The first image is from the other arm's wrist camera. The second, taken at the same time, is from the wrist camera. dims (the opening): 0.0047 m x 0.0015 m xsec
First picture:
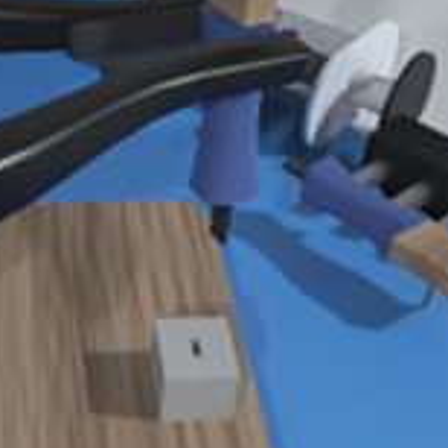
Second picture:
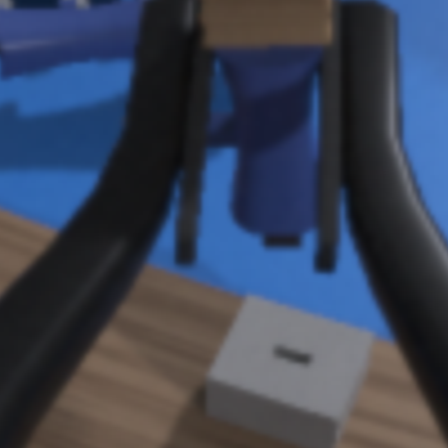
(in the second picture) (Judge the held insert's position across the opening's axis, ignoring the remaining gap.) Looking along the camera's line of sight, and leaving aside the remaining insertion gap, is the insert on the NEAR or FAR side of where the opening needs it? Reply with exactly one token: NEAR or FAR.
FAR
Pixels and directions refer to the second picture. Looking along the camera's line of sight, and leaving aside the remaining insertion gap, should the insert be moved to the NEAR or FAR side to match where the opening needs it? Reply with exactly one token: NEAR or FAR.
NEAR
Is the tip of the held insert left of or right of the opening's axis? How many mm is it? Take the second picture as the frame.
2.3 mm left
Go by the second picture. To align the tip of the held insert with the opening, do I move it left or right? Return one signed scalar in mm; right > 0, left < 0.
2.3
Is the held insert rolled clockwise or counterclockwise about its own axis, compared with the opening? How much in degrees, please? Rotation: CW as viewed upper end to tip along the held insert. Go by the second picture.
Unclear from this view: somewhere between 14.0° counterclockwise and 45.0° counterclockwise. I'd look again from closer, or from another side.
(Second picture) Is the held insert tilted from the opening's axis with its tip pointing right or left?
Right
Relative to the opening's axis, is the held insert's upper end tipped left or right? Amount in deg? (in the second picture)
4.8° left
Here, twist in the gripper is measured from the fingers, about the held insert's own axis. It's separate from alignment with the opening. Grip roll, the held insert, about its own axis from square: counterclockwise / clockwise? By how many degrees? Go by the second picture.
Can't tell exactly from this view: probably between 22.0° clockwise and 9.0° counterclockwise. I'd look again from closer, or from another side.
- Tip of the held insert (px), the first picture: (218, 239)
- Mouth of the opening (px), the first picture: (196, 347)
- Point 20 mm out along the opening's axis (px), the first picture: (209, 252)
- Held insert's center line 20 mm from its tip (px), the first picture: (229, 121)
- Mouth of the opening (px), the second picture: (292, 355)
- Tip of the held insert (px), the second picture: (283, 244)
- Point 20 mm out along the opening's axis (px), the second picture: (302, 267)
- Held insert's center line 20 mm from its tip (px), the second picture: (275, 133)
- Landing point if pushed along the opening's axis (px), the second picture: (274, 336)
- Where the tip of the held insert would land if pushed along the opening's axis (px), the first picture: (203, 336)
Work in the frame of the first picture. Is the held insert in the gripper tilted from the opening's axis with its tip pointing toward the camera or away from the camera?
Toward
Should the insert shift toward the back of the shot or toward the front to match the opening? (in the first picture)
Toward the front
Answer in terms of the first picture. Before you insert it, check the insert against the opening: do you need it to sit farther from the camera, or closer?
Closer
